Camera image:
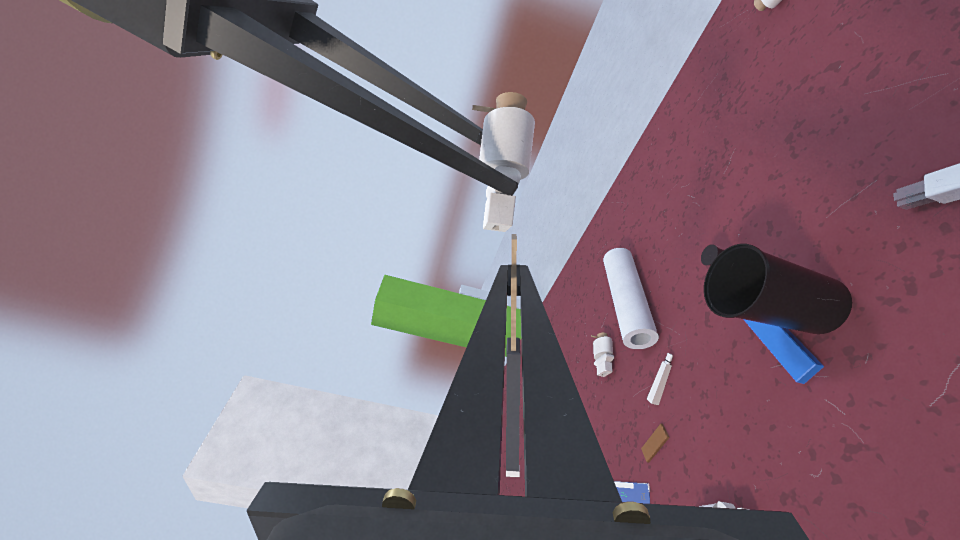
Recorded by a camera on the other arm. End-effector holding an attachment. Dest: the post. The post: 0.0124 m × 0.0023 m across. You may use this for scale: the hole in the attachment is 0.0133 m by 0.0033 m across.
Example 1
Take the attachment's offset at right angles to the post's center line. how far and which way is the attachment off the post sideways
7.5 mm left
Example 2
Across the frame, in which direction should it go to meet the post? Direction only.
right
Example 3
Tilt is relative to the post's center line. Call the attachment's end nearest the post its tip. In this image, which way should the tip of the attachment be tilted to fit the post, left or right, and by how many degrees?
Right, 7 degrees
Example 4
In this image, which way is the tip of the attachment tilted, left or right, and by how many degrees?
Left, 7 degrees
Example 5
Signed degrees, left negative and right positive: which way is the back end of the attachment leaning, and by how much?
+7°
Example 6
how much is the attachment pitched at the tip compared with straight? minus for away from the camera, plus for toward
+18°
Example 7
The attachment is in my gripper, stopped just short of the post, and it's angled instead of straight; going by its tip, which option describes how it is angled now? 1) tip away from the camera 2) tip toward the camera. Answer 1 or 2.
2
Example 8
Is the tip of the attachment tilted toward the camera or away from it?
toward
